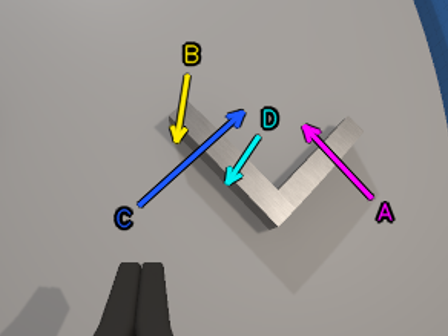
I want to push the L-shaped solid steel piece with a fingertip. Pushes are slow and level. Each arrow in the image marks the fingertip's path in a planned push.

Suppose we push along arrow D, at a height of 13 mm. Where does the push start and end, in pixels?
From (258, 137) to (228, 182)

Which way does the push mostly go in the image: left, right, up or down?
down

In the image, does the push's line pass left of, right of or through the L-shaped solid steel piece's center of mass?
Left of it

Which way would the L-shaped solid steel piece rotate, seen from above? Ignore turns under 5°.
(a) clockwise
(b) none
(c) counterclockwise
c
